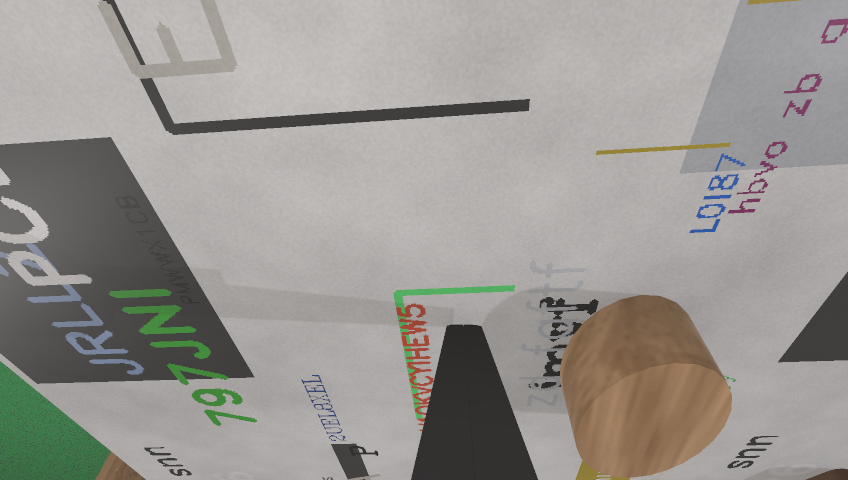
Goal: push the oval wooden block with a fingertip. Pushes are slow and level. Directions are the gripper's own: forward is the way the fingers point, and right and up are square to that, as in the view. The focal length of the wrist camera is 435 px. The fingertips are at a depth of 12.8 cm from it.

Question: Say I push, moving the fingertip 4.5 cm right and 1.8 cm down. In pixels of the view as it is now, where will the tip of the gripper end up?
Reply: (601, 369)

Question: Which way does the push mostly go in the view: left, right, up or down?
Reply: right

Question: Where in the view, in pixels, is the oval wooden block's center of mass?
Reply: (635, 395)

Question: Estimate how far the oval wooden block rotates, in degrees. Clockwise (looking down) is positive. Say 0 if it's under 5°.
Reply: 0
